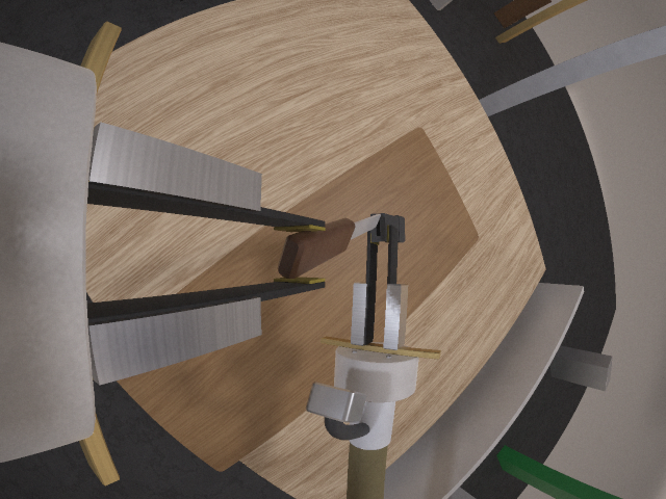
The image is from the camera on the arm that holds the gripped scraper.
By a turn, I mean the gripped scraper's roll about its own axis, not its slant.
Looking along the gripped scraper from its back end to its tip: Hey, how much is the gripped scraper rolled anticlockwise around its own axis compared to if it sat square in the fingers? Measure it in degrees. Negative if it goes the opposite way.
-29
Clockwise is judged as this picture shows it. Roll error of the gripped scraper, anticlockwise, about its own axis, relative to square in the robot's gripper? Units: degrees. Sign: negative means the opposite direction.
-29
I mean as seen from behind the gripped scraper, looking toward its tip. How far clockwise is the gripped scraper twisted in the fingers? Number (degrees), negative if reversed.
29
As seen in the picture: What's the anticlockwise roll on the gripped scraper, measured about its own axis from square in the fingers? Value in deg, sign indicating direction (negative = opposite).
-29
